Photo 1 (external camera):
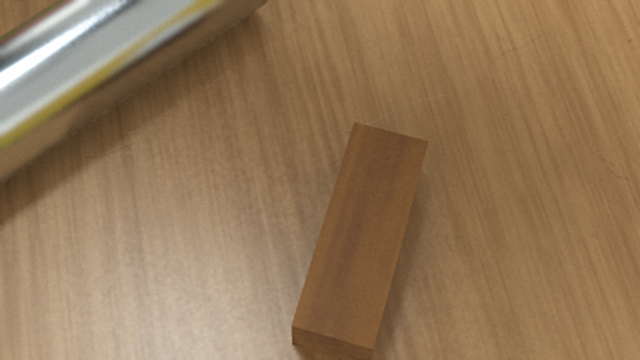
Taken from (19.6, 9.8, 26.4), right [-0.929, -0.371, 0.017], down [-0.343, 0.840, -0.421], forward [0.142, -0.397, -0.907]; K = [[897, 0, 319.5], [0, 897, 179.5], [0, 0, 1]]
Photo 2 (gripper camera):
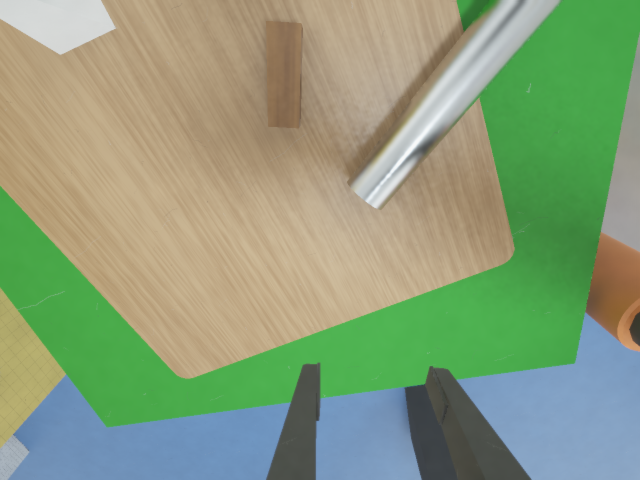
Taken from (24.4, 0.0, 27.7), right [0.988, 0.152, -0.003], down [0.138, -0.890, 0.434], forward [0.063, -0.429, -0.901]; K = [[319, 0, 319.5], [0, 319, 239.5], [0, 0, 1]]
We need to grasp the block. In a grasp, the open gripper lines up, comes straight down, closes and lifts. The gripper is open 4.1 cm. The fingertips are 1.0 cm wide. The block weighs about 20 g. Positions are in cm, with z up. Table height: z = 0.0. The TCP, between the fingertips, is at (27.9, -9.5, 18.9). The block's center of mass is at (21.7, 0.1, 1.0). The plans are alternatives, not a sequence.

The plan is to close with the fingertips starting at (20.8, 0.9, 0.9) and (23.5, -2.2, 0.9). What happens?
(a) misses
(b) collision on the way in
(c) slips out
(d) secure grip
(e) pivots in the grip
b

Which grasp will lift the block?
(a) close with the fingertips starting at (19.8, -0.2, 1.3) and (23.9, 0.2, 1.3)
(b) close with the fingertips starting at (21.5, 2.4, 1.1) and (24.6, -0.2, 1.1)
(a)
